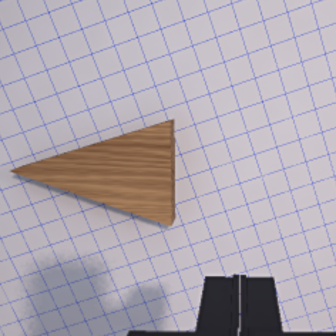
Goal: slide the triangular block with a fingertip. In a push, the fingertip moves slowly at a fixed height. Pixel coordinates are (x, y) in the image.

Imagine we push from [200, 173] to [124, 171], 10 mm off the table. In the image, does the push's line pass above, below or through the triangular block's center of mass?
Through it

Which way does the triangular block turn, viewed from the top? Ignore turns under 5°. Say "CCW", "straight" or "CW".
straight
